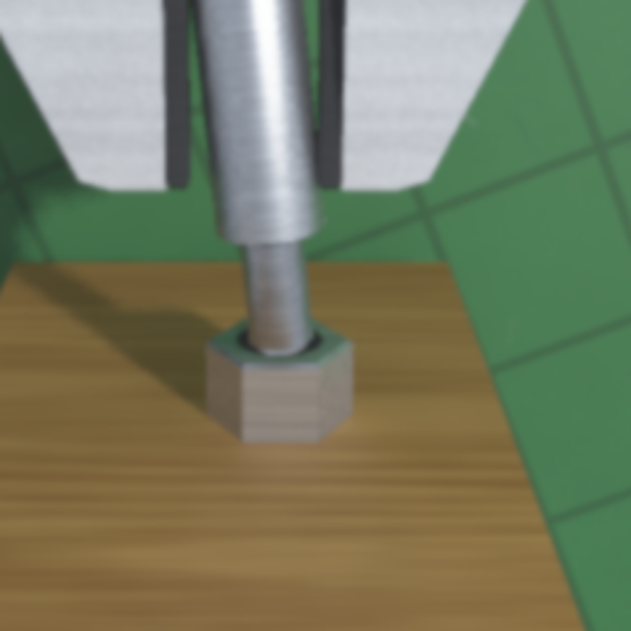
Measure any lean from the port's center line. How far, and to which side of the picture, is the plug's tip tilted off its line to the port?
6° to the right

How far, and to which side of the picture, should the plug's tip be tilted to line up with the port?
6° to the left

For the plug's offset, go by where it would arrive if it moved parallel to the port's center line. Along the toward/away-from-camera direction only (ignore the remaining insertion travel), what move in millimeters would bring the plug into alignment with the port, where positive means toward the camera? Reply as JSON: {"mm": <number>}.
{"mm": -5.5}

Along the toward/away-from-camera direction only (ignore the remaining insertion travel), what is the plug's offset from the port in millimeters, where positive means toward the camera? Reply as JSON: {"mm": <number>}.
{"mm": 5.5}

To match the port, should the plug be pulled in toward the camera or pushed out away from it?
Pushed out
